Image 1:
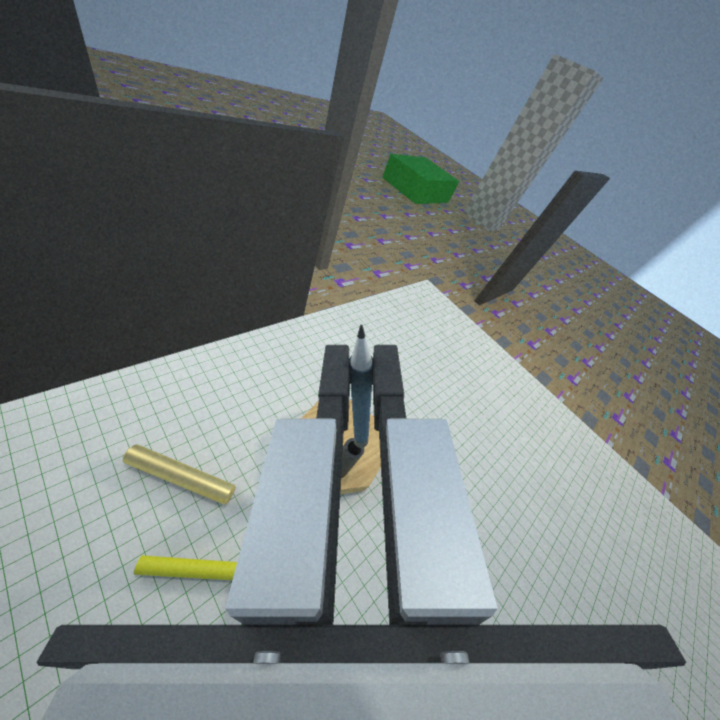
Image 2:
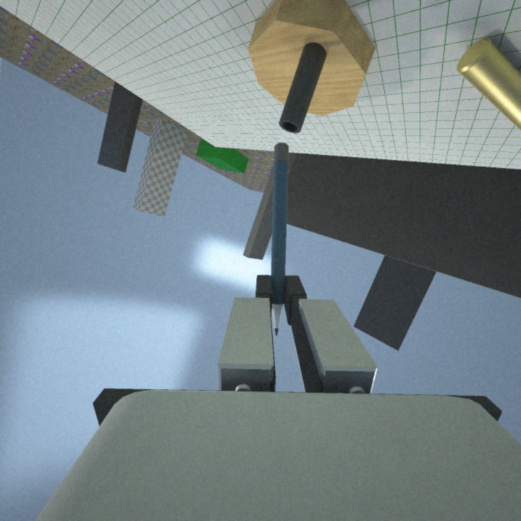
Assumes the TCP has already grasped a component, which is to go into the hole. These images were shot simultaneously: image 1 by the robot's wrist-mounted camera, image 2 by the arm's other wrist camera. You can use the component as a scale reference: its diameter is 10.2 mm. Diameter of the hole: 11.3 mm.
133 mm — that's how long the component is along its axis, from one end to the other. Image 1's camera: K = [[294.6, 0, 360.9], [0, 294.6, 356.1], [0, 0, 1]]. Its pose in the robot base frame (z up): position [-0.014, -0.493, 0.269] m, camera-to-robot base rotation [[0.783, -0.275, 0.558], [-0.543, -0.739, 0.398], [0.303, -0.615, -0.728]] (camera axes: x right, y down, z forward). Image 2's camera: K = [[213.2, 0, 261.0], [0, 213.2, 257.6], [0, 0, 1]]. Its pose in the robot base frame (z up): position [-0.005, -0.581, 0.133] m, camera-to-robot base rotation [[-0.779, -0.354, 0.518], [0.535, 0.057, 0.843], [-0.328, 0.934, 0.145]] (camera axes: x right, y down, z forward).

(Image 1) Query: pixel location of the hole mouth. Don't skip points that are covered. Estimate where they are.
(354, 447)
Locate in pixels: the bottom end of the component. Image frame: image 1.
(361, 441)
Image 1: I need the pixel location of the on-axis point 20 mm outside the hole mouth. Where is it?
(362, 436)
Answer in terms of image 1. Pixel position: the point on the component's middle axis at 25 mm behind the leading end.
(361, 429)
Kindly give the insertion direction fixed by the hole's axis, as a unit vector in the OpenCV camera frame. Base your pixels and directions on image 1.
[-0.30, 0.61, 0.73]
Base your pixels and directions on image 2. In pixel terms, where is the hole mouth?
(289, 126)
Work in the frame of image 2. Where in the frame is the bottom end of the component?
(281, 145)
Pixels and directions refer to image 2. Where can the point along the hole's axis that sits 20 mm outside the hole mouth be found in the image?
(279, 156)
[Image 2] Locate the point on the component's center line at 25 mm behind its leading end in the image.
(280, 181)
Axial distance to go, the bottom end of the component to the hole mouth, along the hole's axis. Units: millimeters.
13.1 mm
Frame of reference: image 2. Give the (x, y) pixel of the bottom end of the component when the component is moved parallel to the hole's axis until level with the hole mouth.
(288, 126)
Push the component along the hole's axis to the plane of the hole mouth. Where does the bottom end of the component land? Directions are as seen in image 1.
(356, 448)
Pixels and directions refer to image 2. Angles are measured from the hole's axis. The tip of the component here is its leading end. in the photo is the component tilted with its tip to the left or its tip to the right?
left
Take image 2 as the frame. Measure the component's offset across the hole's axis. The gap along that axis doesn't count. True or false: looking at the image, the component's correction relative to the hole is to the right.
True
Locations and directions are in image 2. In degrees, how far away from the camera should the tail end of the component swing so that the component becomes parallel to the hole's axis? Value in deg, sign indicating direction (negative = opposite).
8
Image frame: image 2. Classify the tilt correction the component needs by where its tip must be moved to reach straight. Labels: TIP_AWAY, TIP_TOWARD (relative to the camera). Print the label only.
TIP_TOWARD
